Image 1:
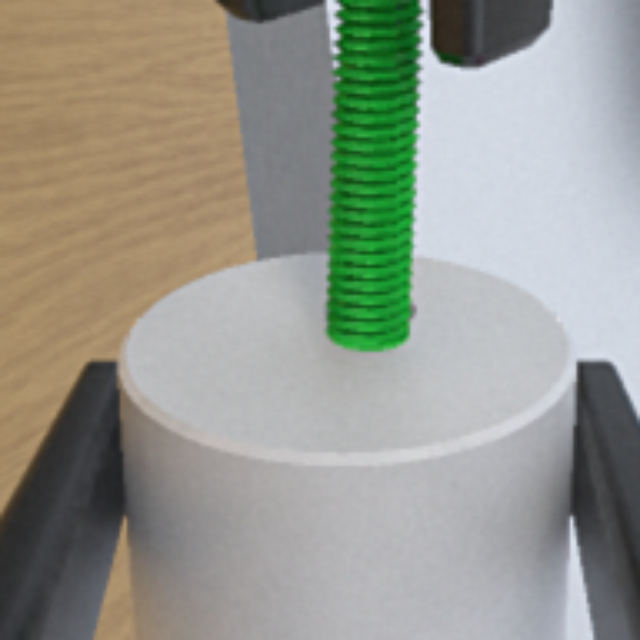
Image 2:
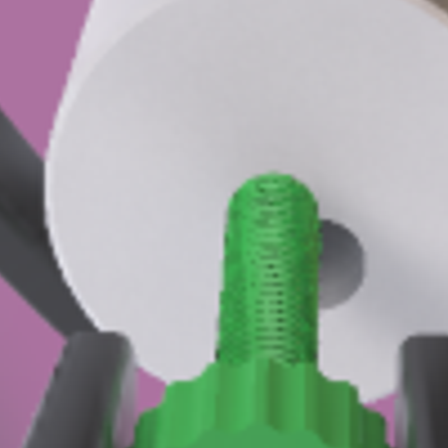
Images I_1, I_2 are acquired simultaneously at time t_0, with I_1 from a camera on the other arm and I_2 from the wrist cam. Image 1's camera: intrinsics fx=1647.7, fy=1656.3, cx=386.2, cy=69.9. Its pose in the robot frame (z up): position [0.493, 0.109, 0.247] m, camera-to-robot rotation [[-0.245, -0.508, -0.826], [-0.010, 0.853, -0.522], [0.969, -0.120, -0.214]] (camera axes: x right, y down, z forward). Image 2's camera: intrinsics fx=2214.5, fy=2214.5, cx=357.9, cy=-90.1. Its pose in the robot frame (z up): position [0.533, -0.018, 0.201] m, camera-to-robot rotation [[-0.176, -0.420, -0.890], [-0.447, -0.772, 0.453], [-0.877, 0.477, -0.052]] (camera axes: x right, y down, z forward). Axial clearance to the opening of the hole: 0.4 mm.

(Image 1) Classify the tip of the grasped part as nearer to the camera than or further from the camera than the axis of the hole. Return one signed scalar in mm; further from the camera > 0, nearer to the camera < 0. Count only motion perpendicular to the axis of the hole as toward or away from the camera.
-6
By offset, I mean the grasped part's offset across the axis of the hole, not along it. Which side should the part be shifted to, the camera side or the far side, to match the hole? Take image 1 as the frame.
The far side, 6 mm.
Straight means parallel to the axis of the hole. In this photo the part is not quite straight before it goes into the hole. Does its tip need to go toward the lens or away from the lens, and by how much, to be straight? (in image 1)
Away from the lens, 3°
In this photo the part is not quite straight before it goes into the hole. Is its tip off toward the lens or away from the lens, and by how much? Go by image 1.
Toward the lens, 3°
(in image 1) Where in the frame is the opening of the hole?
(370, 310)
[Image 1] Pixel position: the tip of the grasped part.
(367, 335)
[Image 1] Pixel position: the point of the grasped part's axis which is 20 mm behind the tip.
(375, 124)
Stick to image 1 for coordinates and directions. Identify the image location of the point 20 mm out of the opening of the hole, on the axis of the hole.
(370, 109)
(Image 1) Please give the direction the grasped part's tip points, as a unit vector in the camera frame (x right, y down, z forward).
[-0.04, 0.97, 0.24]
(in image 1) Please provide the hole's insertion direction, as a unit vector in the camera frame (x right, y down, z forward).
[0.00, 0.96, 0.29]
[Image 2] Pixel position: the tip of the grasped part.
(273, 212)
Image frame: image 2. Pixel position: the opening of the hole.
(315, 265)
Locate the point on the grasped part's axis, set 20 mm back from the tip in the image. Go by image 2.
(267, 338)
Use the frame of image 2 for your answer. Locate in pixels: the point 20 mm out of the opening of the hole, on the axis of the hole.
(313, 380)
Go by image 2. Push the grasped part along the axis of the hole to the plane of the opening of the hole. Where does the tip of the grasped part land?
(273, 210)
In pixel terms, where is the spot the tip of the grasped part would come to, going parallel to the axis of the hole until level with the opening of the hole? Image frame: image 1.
(367, 339)
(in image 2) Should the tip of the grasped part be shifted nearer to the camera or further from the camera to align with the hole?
Further
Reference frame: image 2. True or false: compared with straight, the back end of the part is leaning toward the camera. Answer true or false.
false
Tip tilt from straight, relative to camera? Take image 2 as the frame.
4° toward the camera.
